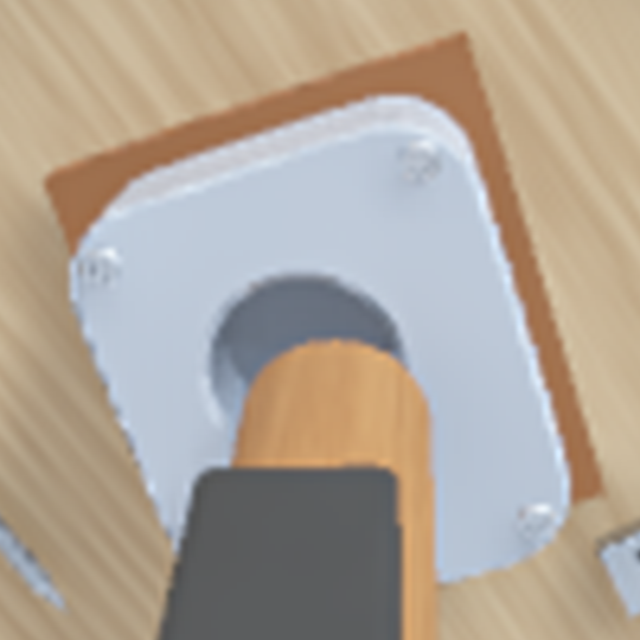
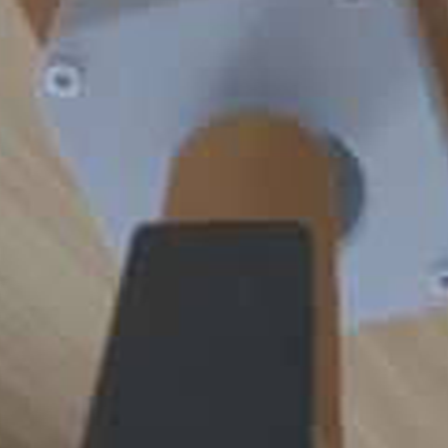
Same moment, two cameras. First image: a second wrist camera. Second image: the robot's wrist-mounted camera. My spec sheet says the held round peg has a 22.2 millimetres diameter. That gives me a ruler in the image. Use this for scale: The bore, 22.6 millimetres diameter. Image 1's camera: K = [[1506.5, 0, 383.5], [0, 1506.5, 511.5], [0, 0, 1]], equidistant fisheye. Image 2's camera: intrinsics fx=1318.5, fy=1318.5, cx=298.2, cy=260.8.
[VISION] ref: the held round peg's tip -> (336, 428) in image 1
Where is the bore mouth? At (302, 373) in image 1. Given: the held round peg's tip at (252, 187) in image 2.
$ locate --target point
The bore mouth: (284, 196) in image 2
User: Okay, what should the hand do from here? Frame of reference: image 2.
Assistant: Swing the held round peg's tail end 6 degrees away from the camera, pivoting on its tip. Shift the held round peg 4.5 mm right and 4.6 mm away from the camera. Then slide it straight in.
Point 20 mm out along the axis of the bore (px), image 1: (290, 436)
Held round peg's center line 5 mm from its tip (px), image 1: (334, 448)
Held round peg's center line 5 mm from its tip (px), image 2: (250, 205)
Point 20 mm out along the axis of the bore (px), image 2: (281, 285)
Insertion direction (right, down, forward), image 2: [0.01, -0.60, 0.80]
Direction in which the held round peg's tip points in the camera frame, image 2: [0.01, -0.51, 0.86]
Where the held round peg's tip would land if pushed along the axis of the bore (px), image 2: (253, 166)
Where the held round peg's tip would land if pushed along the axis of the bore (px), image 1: (338, 412)
